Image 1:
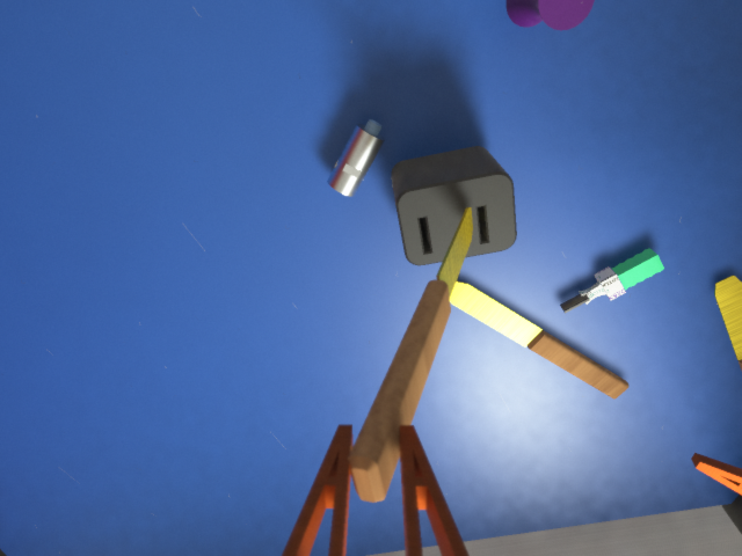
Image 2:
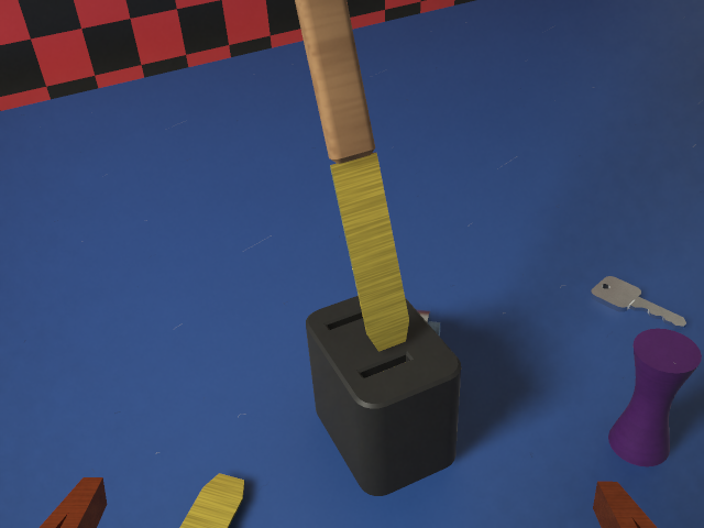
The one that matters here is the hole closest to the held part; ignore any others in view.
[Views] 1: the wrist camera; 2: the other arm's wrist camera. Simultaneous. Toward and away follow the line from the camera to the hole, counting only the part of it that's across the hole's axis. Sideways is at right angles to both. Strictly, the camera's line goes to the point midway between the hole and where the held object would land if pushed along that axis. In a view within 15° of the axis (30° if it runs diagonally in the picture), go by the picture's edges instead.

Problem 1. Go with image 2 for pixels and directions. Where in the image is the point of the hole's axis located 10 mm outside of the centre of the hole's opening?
(384, 344)

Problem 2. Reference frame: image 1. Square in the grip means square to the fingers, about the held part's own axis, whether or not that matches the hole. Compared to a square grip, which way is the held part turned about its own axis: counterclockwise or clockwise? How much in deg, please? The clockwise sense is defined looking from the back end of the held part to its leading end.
Counterclockwise, 11°

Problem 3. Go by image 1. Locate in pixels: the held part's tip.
(471, 217)

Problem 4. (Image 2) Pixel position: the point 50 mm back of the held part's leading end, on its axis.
(365, 218)

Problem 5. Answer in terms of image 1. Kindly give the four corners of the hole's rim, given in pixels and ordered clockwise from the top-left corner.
(477, 207), (484, 206), (487, 241), (481, 242)

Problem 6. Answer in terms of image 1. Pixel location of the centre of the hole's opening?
(482, 224)

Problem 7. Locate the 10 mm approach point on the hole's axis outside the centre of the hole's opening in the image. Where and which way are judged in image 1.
(487, 232)

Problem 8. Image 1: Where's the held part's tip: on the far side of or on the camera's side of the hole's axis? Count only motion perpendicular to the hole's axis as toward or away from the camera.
Camera's side

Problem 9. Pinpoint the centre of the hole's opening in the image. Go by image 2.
(385, 364)

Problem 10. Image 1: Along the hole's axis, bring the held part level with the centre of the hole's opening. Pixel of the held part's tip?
(470, 216)

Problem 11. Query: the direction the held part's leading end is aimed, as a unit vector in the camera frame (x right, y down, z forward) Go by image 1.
[0.33, -0.51, 0.80]

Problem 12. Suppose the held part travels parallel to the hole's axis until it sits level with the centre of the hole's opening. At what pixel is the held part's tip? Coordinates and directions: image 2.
(392, 349)

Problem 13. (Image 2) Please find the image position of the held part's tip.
(392, 346)
